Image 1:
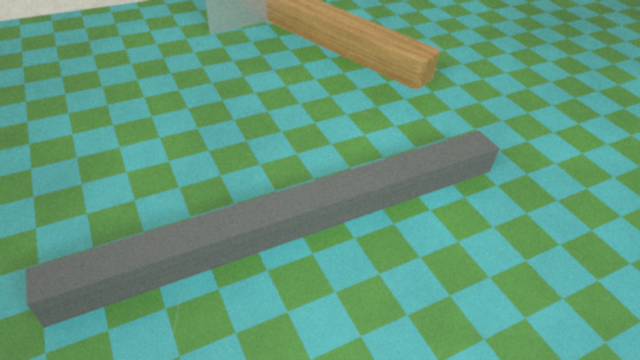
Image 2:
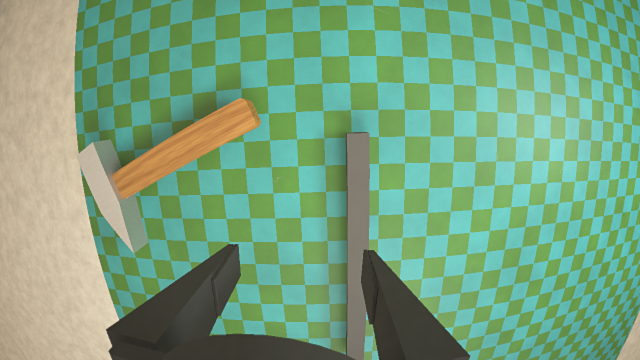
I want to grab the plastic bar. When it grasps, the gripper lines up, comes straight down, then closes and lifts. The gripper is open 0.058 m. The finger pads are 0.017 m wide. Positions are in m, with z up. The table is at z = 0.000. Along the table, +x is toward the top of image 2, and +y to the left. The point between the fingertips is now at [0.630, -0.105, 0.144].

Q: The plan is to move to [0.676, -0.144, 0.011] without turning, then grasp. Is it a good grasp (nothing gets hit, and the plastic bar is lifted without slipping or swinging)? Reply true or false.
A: true

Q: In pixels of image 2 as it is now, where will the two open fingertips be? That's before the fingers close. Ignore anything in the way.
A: [323, 140] and [391, 143]

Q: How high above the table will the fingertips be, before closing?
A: 0.011 m

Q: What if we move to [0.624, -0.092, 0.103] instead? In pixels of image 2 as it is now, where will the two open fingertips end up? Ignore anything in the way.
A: [236, 237] and [331, 242]

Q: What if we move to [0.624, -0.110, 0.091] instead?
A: [269, 232] and [360, 235]
